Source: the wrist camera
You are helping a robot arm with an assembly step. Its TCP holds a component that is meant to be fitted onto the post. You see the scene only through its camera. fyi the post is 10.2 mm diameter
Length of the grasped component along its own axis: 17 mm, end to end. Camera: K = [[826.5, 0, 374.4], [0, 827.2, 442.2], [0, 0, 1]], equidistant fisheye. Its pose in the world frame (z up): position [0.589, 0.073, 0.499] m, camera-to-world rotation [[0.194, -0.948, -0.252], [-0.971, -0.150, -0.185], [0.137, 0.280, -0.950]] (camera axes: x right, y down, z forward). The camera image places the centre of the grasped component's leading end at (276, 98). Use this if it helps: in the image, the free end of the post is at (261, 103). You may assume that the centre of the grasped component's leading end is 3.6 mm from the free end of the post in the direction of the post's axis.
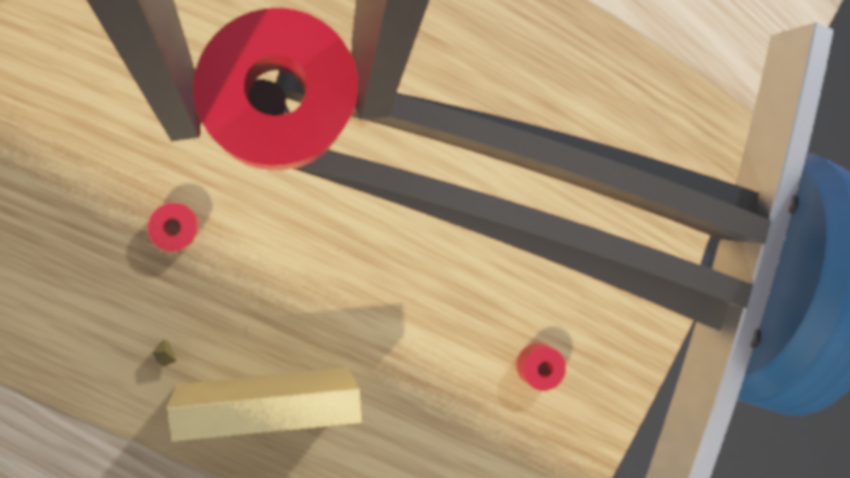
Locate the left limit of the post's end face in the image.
(235, 104)
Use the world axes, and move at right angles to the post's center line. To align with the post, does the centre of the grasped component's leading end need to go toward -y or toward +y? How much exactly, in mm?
+y, 3 mm
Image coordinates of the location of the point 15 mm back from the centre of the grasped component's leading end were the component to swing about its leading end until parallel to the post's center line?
(276, 87)
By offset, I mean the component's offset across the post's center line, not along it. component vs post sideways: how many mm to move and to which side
3 mm, left
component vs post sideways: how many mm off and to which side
3 mm, right
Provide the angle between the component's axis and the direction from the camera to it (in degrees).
8 deg
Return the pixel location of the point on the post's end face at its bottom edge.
(261, 128)
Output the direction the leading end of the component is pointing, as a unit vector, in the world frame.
[0.00, -0.04, -1.00]
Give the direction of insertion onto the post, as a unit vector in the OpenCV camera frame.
[-0.12, -0.27, 0.95]
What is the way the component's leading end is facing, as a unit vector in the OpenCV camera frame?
[-0.10, -0.27, 0.96]
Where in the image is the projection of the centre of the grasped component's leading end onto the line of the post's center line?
(260, 101)
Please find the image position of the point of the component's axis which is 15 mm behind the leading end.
(275, 86)
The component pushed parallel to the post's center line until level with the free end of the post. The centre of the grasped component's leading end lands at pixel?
(276, 101)
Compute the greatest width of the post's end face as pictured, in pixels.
52 px
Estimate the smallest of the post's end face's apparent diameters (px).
49 px
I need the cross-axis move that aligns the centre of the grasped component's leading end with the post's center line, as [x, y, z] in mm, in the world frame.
[-1.0, 2.9, 0.0]
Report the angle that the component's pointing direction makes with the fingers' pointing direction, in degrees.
14 deg
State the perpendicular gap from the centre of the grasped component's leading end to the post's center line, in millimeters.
3 mm
